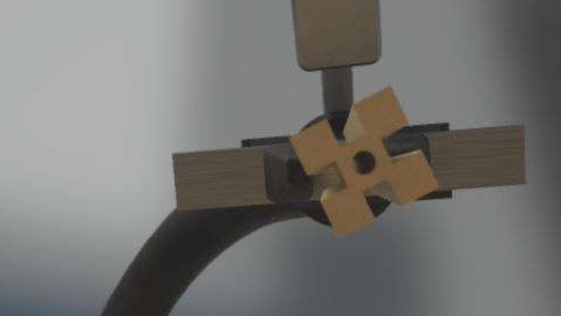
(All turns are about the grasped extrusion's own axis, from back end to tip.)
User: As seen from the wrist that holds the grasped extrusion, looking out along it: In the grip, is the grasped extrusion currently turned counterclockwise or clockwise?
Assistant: clockwise

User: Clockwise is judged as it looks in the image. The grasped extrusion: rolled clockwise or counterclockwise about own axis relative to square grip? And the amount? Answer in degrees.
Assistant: counterclockwise, 22°

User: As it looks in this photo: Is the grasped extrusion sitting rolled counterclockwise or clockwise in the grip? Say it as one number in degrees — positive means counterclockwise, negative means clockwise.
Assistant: 22
